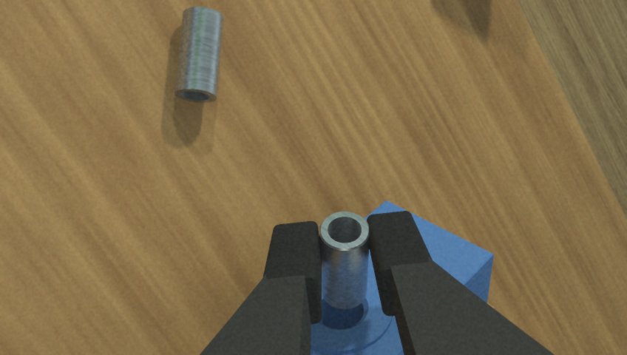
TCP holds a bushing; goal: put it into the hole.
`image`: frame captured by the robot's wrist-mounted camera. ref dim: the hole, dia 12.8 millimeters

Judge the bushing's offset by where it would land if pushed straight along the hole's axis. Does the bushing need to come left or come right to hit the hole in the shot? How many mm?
Left, 1.4 mm
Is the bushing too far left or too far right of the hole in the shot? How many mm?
Right, 1.4 mm
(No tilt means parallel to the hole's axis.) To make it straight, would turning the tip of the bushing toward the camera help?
Yes
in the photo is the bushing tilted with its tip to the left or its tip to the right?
left
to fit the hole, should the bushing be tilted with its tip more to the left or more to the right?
right
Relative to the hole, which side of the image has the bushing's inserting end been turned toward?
Left
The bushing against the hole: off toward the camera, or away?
away
